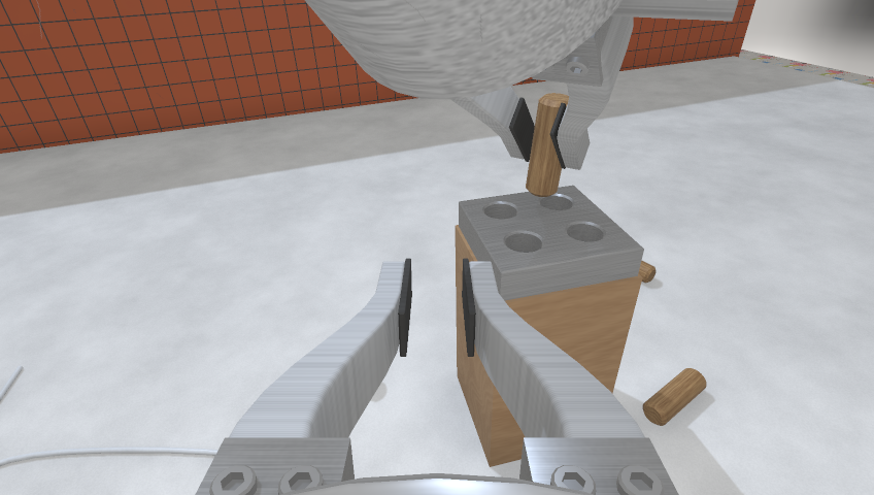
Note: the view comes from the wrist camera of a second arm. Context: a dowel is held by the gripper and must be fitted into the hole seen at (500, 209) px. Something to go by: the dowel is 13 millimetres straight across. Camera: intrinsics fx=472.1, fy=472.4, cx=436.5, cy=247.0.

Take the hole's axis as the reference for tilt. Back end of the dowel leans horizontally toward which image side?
Right
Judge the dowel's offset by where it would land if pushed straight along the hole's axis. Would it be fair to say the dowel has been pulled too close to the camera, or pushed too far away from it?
pushed
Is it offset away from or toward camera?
Away
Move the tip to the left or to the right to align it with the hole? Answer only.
left
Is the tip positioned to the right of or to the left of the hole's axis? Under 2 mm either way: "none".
right
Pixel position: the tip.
[540, 191]
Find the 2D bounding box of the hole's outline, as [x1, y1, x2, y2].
[484, 202, 517, 217]
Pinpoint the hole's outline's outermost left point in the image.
[484, 208]
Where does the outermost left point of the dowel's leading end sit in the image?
[529, 190]
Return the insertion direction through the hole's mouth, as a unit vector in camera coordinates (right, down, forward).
[0.03, 0.83, 0.55]
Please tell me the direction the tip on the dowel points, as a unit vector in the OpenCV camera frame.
[-0.03, 0.82, 0.57]
